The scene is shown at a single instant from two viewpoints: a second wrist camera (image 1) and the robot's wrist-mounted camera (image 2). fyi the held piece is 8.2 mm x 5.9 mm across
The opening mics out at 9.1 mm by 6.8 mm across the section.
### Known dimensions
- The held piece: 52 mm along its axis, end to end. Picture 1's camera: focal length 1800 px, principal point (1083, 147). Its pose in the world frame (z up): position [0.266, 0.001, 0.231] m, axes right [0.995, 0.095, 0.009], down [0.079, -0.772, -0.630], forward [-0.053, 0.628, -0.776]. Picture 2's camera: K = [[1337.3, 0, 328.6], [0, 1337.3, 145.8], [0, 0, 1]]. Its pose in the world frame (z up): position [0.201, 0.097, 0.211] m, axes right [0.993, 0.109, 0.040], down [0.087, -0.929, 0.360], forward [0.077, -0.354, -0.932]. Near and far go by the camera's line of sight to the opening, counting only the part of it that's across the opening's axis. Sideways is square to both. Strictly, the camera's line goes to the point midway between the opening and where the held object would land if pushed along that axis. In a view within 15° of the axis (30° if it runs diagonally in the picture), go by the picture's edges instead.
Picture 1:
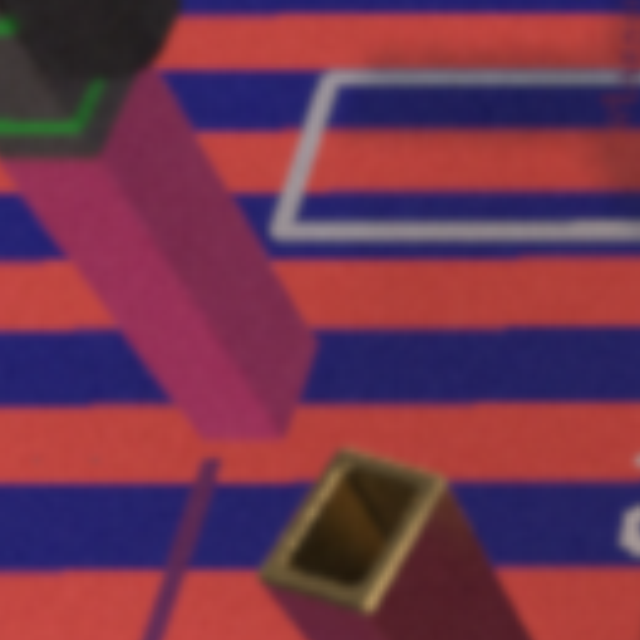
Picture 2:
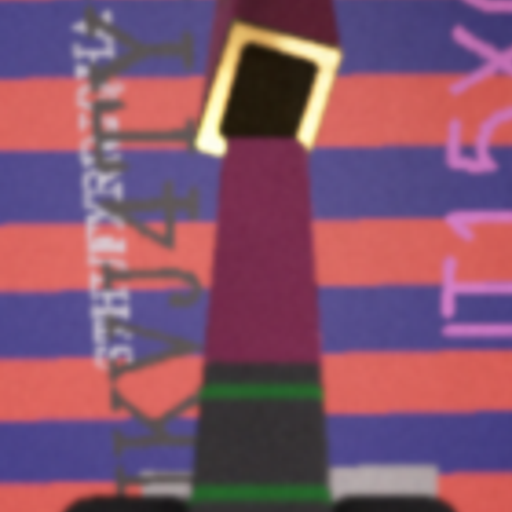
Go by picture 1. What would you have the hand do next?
Turn the held piece 16 degrees clockwise, as seen from its tail end. Then push it straight in.
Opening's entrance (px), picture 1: (351, 525)
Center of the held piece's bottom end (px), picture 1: (261, 390)
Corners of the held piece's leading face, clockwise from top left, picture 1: (236, 339), (320, 341), (286, 443), (199, 442)
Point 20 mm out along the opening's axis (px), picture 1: (262, 389)
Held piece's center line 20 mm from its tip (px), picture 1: (146, 216)
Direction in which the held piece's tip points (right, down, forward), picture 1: [-0.01, 0.63, 0.78]
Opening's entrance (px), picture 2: (267, 100)
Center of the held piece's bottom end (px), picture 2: (264, 191)
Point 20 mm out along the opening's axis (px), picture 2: (267, 193)
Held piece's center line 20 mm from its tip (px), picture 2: (263, 329)
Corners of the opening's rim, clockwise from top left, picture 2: (244, 39), (322, 62), (290, 159), (214, 138)
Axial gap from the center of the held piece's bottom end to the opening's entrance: 19.7 mm
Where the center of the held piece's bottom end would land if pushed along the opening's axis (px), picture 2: (265, 99)
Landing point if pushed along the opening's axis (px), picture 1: (349, 524)
